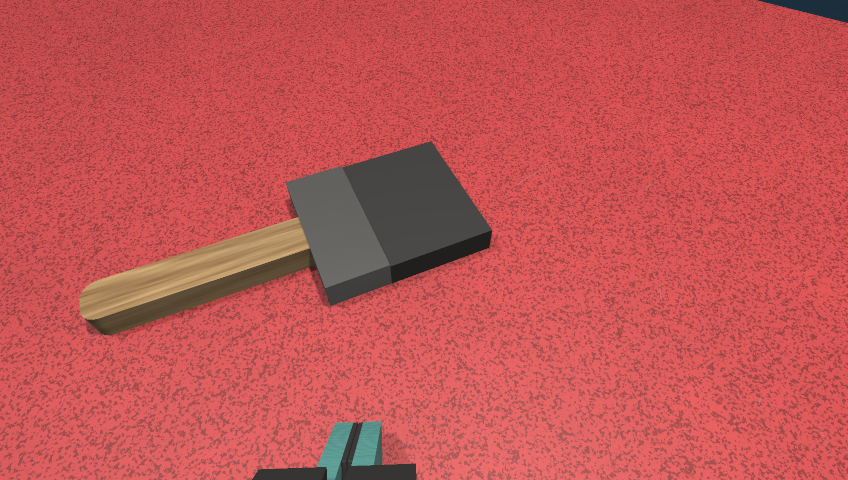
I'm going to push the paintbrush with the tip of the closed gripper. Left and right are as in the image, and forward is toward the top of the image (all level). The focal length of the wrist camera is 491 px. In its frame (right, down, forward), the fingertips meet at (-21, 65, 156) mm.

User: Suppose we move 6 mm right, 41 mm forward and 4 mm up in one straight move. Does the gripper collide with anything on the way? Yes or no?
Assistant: No

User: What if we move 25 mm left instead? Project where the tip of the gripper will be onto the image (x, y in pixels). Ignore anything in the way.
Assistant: (279, 443)
